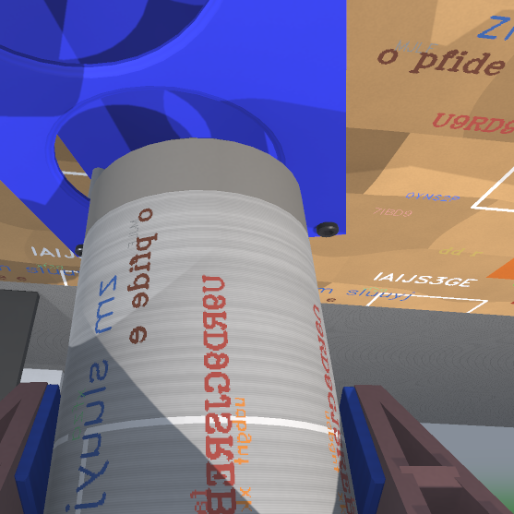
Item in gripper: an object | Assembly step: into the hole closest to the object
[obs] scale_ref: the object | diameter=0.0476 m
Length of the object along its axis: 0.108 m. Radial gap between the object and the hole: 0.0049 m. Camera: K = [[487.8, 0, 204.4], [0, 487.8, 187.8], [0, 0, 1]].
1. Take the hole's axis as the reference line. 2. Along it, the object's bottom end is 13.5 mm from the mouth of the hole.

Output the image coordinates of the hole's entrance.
(166, 172)

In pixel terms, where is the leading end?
(196, 202)

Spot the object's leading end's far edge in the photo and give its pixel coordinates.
(191, 249)

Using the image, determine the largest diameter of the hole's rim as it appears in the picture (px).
224 px

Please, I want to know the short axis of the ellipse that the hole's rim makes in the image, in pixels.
133 px

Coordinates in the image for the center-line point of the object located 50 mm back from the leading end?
(199, 442)

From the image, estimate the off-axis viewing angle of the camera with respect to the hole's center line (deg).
54.3°

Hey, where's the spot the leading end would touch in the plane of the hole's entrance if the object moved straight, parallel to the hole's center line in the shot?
(198, 156)

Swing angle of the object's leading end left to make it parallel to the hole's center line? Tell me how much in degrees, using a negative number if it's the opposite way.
-2.6

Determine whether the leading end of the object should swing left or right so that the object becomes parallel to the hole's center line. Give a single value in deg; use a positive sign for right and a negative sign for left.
2.6

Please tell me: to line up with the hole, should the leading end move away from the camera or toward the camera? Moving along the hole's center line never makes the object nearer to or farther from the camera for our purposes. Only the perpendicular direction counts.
away

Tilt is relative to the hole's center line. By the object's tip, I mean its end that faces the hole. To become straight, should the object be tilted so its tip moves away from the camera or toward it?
It should be tilted so its tip moves toward the camera.

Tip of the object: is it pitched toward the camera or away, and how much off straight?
Away, 3.3°

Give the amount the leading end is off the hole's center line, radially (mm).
11 mm
